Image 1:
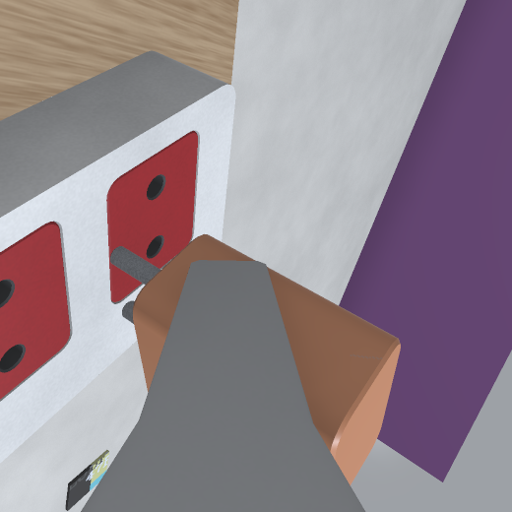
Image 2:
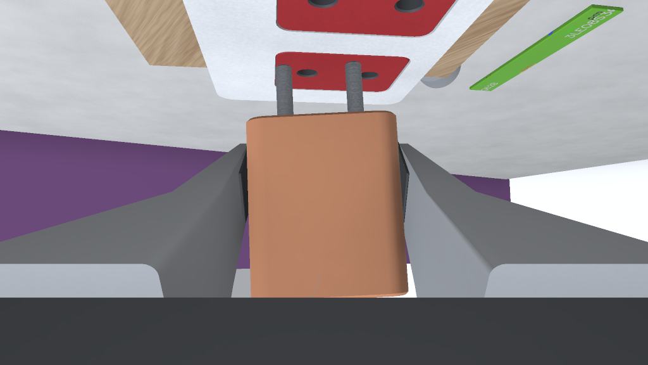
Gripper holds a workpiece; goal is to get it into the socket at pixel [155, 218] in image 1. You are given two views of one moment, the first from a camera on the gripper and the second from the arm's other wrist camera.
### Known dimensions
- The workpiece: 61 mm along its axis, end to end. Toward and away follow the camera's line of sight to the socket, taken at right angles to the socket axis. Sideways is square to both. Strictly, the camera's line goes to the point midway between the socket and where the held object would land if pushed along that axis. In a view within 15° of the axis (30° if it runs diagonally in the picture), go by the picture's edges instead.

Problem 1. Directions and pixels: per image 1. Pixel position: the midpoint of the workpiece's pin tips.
(121, 282)
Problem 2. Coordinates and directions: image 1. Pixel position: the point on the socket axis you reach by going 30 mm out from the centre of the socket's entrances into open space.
(258, 279)
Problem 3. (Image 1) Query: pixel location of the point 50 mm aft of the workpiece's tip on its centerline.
(309, 403)
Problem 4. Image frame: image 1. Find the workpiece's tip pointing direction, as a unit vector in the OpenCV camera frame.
[-0.79, -0.37, 0.48]
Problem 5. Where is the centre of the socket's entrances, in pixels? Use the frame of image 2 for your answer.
(338, 74)
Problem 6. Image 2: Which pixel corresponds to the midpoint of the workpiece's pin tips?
(318, 64)
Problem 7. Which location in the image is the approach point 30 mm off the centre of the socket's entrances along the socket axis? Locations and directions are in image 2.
(338, 170)
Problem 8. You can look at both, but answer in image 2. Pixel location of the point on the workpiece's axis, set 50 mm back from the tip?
(327, 249)
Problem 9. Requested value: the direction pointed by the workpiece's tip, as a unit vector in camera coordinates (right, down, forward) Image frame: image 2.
[-0.05, -0.99, 0.13]
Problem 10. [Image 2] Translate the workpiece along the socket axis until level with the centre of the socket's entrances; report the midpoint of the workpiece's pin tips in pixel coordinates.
(318, 53)
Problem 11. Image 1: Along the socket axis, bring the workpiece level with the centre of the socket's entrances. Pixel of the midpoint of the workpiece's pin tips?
(111, 275)
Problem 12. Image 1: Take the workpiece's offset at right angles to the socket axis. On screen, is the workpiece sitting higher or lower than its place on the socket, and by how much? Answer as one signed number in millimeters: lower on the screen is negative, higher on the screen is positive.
-16.6 mm
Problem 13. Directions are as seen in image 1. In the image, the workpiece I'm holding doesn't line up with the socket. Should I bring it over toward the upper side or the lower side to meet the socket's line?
upper
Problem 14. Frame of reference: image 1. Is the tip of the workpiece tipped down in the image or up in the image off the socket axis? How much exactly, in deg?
down, 1°
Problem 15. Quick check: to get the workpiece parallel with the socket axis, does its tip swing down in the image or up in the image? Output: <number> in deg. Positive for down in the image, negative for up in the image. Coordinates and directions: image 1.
-1
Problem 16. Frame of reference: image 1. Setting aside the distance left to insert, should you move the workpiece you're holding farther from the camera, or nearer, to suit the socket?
Farther
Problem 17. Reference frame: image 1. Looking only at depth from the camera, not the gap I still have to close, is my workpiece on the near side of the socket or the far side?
It's on the near side.
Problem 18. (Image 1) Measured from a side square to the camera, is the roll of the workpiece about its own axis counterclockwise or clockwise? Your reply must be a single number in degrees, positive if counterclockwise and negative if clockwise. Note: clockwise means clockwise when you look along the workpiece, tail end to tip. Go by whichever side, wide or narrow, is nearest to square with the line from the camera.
-27
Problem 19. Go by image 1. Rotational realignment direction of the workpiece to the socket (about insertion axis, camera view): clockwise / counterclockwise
clockwise
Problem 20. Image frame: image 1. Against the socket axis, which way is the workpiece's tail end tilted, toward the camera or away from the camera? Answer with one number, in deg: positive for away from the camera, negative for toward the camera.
-2
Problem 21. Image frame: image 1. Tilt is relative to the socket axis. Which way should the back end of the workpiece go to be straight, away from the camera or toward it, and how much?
Away from the camera, 2 degrees.
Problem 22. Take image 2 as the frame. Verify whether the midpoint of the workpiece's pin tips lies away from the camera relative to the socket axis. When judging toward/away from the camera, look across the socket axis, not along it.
no
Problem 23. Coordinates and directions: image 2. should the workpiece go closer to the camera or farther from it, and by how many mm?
farther from the camera, 15.8 mm
